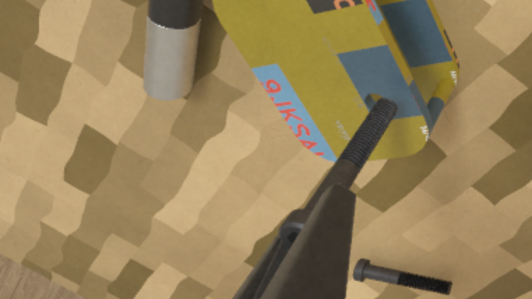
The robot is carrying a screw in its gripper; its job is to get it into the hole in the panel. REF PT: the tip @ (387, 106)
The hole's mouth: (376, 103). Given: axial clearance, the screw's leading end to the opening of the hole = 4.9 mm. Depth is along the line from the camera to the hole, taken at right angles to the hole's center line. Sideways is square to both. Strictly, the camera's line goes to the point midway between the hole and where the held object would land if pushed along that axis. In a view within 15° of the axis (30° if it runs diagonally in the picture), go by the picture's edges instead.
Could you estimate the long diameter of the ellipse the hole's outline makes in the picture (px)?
24 px
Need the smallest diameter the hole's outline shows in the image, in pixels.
17 px
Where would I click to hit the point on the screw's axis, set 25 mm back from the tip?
(342, 175)
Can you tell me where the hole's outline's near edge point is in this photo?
(380, 95)
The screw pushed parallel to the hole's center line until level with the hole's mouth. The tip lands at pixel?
(394, 94)
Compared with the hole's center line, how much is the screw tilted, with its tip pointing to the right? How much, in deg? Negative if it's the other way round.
0
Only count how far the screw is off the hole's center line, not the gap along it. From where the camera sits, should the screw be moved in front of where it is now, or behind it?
behind
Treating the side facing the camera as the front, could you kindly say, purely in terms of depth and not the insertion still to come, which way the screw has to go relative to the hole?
Toward the back
